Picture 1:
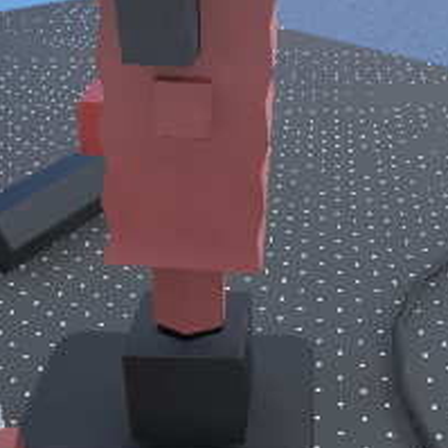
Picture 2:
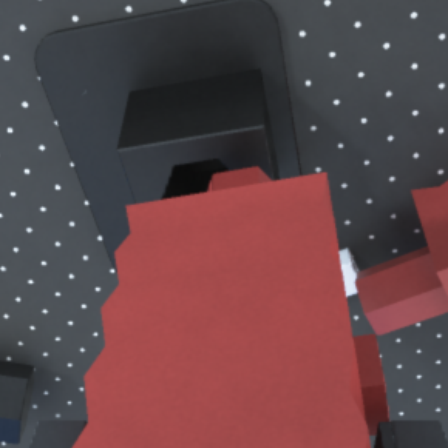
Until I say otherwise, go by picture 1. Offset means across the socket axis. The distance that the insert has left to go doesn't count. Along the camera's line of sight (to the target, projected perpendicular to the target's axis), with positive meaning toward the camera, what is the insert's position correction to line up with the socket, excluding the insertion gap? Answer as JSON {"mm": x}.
{"mm": -8.9}

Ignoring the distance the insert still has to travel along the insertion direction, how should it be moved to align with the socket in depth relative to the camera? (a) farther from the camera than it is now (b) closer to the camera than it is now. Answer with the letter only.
a

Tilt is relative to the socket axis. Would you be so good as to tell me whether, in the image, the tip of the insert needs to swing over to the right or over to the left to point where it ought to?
It needs to swing 4.0° over to the right.

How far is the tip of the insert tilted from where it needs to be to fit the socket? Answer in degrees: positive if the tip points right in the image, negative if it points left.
-4.0°
